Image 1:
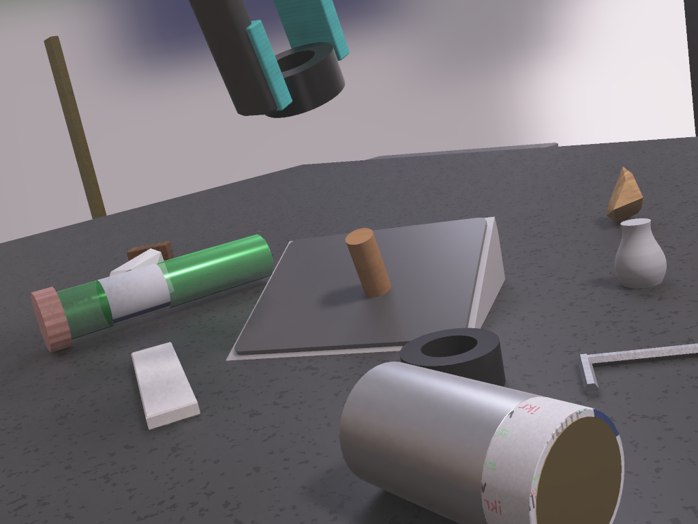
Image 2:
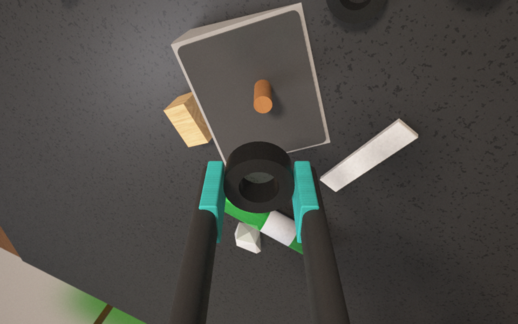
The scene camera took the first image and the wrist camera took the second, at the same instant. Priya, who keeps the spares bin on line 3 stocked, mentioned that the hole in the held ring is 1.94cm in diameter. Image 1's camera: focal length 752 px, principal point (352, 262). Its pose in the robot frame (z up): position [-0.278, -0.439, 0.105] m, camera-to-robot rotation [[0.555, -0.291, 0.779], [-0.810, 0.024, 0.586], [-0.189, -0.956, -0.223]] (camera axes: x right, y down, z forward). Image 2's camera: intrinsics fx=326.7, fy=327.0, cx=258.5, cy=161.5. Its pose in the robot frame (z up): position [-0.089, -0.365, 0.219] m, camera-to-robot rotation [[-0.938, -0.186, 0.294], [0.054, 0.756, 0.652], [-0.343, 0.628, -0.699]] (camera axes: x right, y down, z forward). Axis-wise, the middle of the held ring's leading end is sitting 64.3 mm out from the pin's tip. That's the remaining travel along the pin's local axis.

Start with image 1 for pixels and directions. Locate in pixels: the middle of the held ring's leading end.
(304, 97)
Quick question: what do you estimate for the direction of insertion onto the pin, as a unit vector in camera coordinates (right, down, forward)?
[0.29, 0.80, 0.53]
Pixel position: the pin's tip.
(359, 236)
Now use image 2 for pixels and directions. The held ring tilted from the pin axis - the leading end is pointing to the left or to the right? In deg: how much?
Left, 0.3 degrees
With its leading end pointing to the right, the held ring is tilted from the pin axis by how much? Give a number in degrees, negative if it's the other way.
-0.3
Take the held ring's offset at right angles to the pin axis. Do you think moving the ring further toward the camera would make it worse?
No
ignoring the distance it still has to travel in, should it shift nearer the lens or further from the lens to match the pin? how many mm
nearer the lens, 4.8 mm
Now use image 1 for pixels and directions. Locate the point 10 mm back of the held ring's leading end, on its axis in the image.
(295, 73)
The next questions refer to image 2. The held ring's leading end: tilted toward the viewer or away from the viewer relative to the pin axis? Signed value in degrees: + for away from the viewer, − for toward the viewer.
-1.1
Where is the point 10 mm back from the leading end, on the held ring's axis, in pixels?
(259, 181)
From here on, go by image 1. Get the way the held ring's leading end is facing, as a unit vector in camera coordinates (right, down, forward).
[0.31, 0.80, 0.52]
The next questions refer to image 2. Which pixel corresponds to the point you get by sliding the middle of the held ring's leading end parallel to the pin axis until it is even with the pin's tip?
(259, 111)
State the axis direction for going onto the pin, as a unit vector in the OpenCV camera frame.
[0.01, -0.58, 0.81]
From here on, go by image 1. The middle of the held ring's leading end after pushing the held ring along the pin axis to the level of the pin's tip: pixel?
(352, 232)
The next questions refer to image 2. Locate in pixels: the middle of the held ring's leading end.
(259, 168)
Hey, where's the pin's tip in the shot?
(262, 104)
